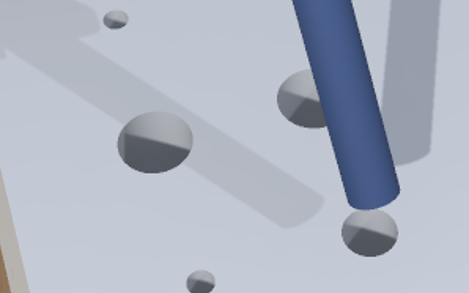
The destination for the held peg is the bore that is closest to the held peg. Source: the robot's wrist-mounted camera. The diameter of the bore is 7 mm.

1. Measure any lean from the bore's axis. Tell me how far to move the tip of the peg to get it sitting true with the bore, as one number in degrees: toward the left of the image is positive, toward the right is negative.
16°
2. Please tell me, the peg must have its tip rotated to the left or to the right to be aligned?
To the left.
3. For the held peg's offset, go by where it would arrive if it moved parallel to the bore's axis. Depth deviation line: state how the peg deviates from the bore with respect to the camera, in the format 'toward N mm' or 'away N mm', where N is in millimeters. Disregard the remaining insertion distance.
toward 1 mm
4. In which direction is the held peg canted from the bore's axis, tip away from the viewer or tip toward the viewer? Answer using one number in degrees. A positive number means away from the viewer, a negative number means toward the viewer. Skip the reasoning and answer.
-25
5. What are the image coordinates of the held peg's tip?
[373, 194]
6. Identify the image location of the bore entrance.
[369, 232]
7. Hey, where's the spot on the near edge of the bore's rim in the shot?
[368, 256]
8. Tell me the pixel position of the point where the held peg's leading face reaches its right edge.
[400, 189]
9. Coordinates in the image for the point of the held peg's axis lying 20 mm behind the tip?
[334, 46]
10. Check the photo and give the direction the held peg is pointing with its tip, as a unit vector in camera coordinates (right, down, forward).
[0.23, 0.89, 0.38]
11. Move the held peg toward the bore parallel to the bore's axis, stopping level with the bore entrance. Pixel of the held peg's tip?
[371, 237]
